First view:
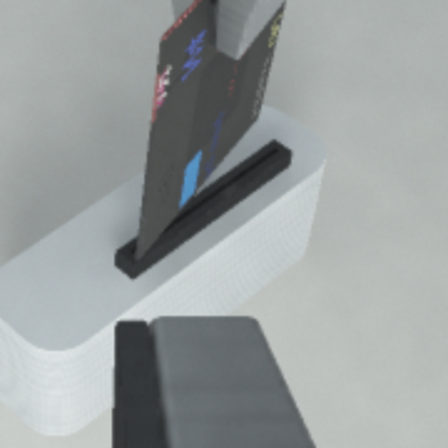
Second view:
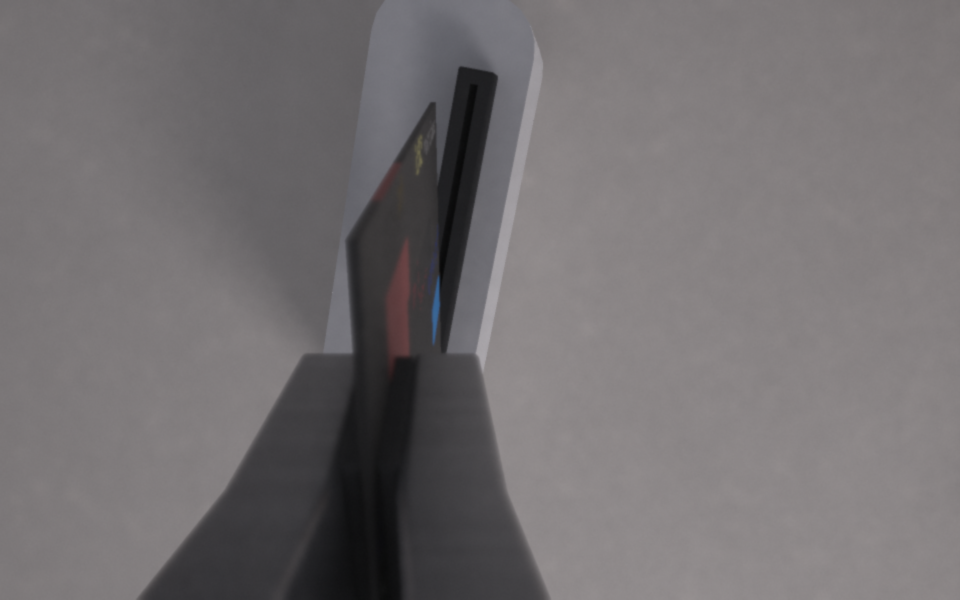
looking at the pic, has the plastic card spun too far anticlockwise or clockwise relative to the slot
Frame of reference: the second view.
anticlockwise
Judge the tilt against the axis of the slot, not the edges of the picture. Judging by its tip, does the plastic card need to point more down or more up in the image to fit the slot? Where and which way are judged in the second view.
down
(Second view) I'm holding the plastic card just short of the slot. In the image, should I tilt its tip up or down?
Down
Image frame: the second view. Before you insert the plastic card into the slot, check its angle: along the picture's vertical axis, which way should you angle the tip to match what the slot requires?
Down
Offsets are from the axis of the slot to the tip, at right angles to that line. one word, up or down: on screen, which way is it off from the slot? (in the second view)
down
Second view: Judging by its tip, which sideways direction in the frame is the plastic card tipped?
Left
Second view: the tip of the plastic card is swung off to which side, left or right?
left
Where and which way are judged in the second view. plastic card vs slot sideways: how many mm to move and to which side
1 mm, right
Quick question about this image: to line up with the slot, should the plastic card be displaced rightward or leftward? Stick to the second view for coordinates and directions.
It should be displaced rightward.
